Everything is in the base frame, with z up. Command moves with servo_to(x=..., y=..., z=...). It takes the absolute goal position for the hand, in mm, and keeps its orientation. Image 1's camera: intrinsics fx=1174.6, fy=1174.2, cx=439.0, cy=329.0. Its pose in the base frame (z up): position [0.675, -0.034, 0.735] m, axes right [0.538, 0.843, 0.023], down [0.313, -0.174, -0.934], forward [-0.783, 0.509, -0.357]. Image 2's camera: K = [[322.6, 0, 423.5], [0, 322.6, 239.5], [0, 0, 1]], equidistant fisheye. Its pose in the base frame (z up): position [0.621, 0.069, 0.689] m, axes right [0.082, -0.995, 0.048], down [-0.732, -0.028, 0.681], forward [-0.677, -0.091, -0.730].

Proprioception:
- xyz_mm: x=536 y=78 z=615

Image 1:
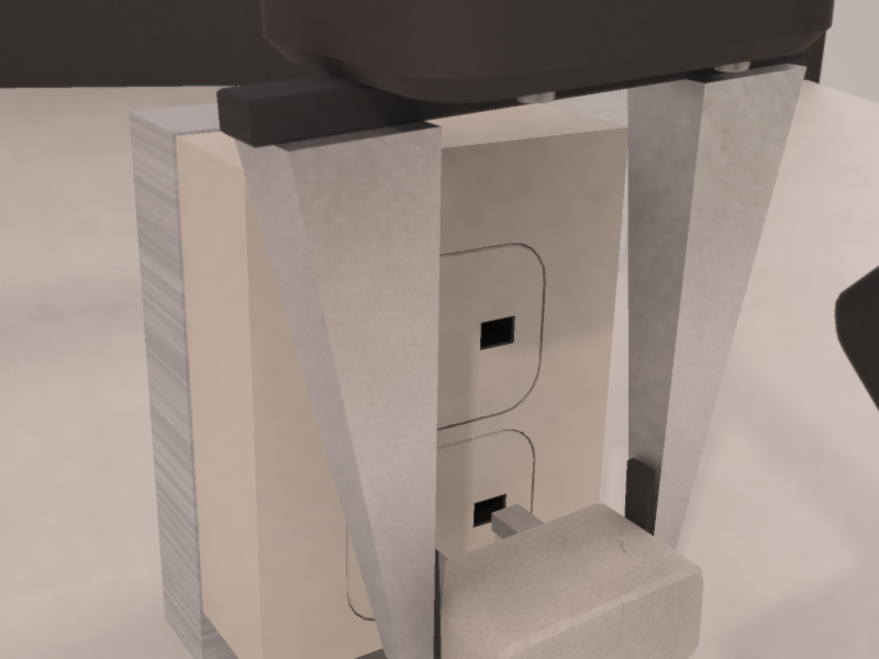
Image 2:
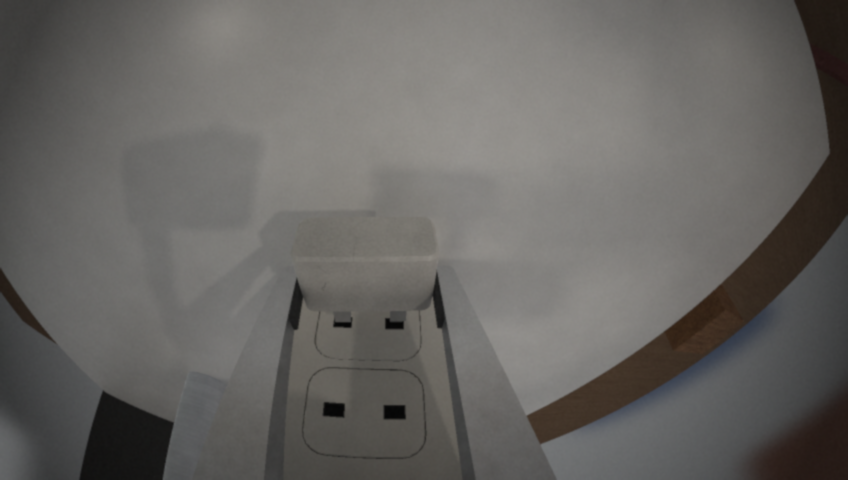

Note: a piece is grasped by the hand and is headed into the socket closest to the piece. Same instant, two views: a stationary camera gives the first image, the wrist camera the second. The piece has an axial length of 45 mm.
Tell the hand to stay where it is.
servo_to(x=536, y=78, z=615)
